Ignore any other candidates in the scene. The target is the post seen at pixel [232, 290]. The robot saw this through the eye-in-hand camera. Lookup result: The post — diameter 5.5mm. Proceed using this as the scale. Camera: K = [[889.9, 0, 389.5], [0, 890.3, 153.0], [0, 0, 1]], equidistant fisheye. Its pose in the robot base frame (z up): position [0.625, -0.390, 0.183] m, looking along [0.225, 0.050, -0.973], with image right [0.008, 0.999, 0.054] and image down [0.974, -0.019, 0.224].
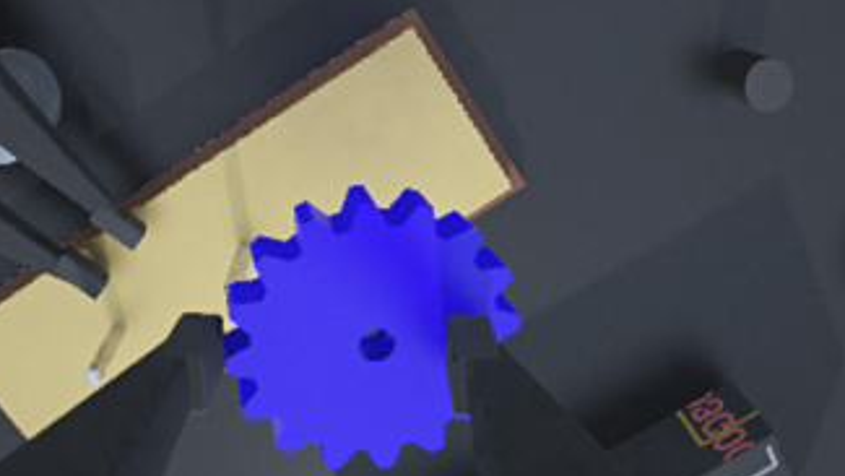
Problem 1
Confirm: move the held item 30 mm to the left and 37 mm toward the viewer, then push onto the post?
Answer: Not yet. That move goes the wrong way. Swing the held item's tail end 10° to the left, pivoting on its leading end. Shift the held item 30 mm to the left and 37 mm away from the viewer. Then push it straight on.

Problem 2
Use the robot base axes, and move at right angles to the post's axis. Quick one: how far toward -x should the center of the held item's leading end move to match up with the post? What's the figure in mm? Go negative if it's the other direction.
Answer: -31

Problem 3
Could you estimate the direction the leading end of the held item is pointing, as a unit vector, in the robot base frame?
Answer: [-0.04, -0.17, -0.99]

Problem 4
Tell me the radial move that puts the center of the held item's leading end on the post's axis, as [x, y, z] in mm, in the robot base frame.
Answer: [31.2, -36.1, 0.0]

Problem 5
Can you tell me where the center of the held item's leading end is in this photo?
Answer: (366, 320)

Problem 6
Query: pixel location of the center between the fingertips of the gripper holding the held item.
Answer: (334, 342)

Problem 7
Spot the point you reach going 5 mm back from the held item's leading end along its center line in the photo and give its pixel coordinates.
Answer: (371, 333)

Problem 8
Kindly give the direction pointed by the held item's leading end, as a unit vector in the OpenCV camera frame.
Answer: [-0.22, -0.26, 0.94]

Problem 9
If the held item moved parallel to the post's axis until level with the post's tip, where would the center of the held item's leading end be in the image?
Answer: (356, 182)
